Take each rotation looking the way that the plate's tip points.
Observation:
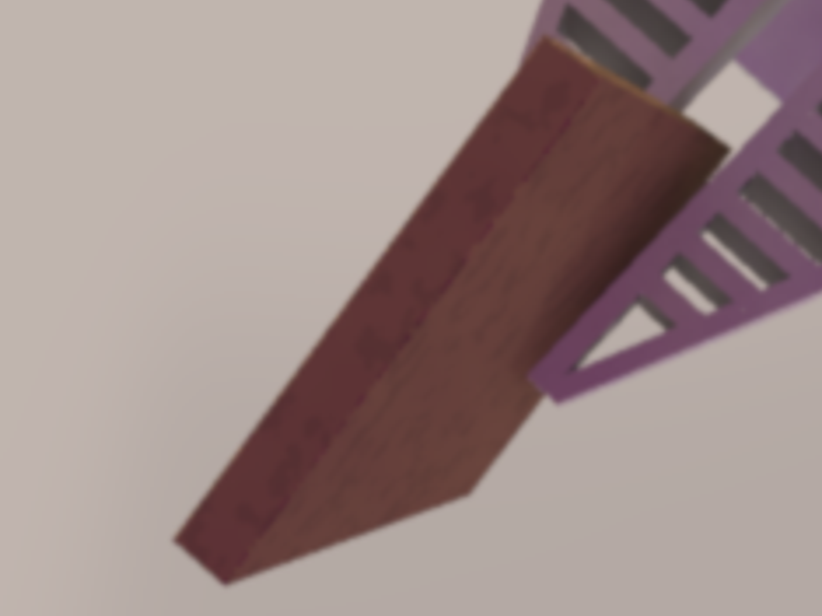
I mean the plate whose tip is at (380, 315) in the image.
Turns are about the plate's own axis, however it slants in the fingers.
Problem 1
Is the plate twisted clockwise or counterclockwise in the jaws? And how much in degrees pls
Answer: Clockwise, 6°
